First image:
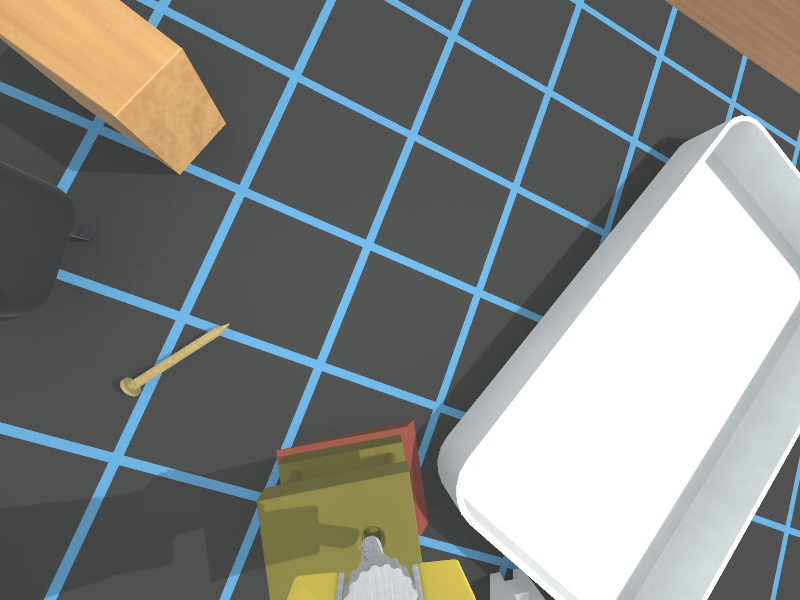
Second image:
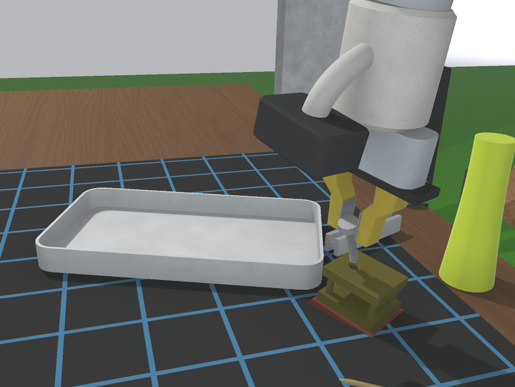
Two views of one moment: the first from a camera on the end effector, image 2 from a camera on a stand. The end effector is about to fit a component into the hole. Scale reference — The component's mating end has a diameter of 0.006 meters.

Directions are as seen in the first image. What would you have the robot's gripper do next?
Swing the component's back end 3 degrees left and 22 degrees to the far side, pivoting on its tip. Shift the component 2.1 mm to the far side. Then guide it straight in.
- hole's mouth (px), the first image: (371, 540)
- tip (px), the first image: (371, 547)
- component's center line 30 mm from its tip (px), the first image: (378, 596)
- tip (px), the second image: (354, 260)
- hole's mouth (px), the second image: (354, 266)
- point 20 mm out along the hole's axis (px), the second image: (360, 242)
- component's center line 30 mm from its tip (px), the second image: (349, 229)
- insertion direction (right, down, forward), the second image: [-0.11, 0.88, 0.45]
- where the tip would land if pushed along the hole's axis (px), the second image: (352, 267)
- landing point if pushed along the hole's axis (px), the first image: (371, 533)
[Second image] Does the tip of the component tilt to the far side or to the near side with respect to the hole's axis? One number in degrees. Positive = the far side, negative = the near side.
16
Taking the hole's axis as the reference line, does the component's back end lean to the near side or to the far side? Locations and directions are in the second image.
near side
